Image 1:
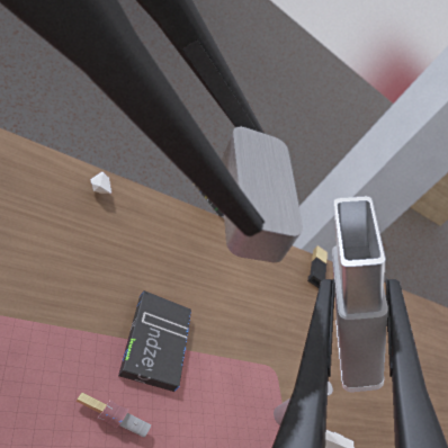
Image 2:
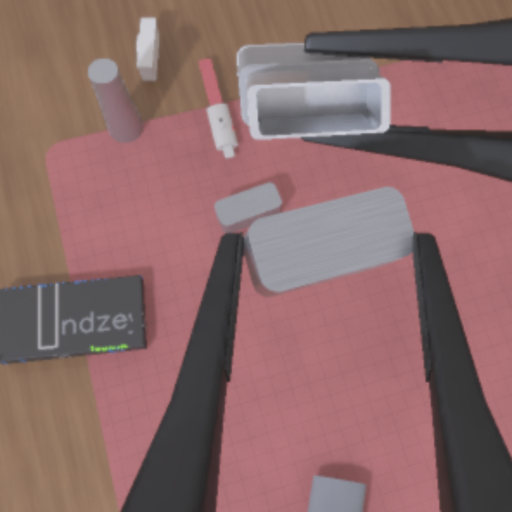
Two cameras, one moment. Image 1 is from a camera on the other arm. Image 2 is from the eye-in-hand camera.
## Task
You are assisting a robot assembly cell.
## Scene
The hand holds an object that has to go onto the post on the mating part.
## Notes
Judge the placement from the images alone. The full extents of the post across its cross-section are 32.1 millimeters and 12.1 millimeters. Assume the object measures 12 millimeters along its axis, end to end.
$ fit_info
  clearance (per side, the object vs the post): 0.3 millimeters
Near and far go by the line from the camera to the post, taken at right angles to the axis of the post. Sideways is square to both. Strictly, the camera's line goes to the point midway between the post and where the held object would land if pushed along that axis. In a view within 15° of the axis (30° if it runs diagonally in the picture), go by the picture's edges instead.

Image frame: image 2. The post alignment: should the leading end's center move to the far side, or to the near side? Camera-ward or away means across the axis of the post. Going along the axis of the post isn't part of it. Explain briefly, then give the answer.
Image 2: leading end at (321, 247), post at (320, 109)
Image 1: leading end at (250, 209), post at (357, 228)
Let g be the gap along the axis, d the offset away from image 2's camera, and s the offset to the right in image 2
s ≈ -11.6 mm
In image 2 it looks 26.8 mm out along the axis: 0.22 g + 0.96 d + 0.16 s = 26.8
In image 1 it looks 5.7 mm out along the axis: 0.79 g - 0.27 d - 0.56 s = 5.7
Solving: g = 8.5 mm, d = 27.9 mm
Final answer: near side
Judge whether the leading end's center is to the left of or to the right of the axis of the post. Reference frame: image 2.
left
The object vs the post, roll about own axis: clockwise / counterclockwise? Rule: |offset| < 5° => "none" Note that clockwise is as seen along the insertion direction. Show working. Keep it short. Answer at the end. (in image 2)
Across its leading end, its midline runs from (311, 214) to (331, 280)
Matched to the post, that would run from (317, 213) to (326, 281)
So it's rolled about 9° counterclockwise
Final answer: counterclockwise
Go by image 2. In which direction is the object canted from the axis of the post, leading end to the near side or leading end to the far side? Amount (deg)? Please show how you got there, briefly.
Leading end at (321, 247)
10 mm back along its center line: (332, 239)
If it were straight, that would be at (326, 264)
The difference has a component of 17.9 px to the near side
At about 4.18 px/mm, that's 17.9 / 4.18 = 4.3 mm
Its rear end leans asin(4.3 / 10) = 25° that way, so its leading end points to the far side
Final answer: far side, 25°
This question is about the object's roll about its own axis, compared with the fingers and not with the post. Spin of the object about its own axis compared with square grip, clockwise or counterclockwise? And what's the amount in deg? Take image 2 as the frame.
counterclockwise, 17°
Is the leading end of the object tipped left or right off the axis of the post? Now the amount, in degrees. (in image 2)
left, 18°
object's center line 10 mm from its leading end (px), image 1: (264, 184)
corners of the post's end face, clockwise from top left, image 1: (333, 198), (370, 196), (385, 262), (342, 266)
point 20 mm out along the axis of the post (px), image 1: (357, 168)
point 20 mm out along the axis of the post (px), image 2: (331, 128)
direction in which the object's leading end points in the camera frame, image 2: [-0.23, 0.12, 0.97]
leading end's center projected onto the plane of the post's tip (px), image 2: (317, 234)
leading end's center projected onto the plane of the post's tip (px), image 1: (256, 232)
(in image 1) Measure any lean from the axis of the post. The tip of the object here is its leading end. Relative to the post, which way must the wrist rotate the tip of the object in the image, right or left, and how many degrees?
Right, 30 degrees
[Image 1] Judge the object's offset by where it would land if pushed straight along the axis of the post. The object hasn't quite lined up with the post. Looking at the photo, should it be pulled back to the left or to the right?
It should be pulled back to the right.
